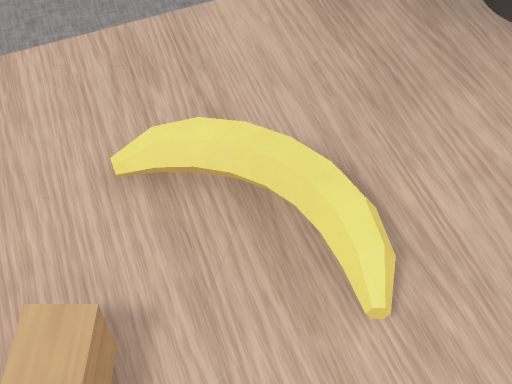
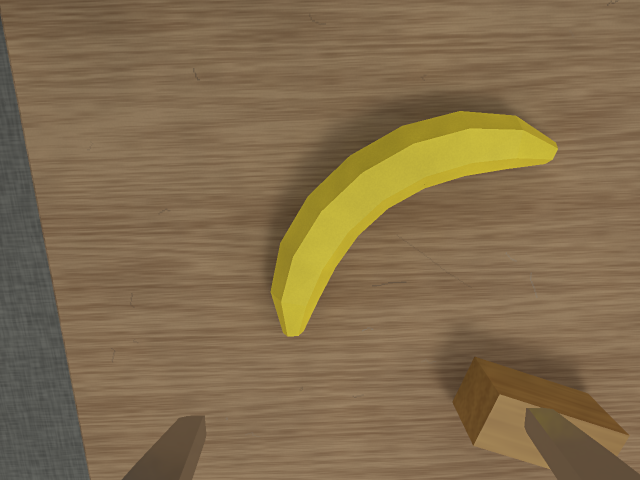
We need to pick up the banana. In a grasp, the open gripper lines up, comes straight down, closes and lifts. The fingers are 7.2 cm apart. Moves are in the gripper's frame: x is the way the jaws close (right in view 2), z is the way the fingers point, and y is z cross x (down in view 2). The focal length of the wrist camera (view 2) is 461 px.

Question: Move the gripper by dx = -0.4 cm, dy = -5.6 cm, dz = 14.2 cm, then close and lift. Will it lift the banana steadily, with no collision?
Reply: No.
